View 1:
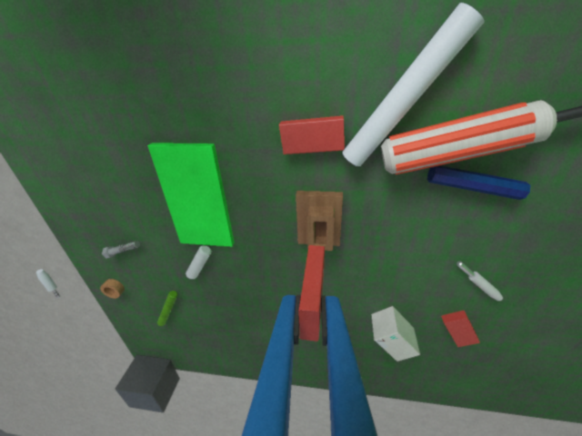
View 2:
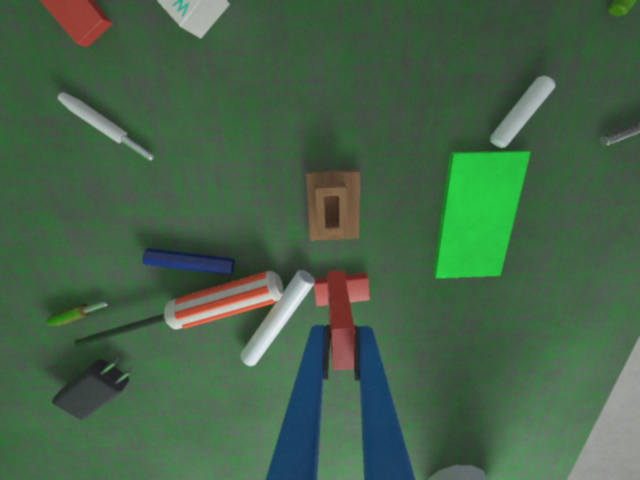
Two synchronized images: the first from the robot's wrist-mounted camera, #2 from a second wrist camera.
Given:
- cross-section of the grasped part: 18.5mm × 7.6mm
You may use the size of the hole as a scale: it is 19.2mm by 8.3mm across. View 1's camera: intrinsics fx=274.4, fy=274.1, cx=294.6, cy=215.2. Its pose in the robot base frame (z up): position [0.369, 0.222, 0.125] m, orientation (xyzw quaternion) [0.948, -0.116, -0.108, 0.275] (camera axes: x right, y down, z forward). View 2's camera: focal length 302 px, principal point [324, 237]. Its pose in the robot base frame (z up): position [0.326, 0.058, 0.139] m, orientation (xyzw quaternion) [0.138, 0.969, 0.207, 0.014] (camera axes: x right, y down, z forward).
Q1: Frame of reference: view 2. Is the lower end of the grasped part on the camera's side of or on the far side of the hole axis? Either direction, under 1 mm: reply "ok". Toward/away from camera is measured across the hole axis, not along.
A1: far side

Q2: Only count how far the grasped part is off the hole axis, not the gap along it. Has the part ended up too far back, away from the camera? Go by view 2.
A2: Yes

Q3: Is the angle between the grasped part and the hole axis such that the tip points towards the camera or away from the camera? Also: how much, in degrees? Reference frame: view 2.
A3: 0°

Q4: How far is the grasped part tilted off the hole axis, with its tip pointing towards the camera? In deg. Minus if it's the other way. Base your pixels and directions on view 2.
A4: 0

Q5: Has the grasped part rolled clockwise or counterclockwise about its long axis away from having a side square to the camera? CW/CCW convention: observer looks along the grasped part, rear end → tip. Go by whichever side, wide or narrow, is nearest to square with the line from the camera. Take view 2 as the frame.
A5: clockwise

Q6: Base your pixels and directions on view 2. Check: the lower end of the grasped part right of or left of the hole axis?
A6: left
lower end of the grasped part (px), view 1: [316, 260]
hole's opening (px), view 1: [320, 233]
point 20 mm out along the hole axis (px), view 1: [318, 253]
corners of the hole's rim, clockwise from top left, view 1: [314, 221], [326, 222], [326, 245], [314, 244]
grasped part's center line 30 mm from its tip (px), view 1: [310, 310]
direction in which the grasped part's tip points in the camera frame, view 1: [0.14, -0.55, 0.83]
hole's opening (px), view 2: [331, 212]
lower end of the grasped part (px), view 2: [336, 288]
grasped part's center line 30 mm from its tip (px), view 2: [341, 335]
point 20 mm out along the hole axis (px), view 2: [333, 225]
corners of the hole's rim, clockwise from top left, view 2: [324, 196], [338, 195], [339, 227], [325, 228]
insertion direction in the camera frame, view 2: [-0.03, -0.40, 0.91]
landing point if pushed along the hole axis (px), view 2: [330, 243]
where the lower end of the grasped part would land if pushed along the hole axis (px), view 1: [322, 209]
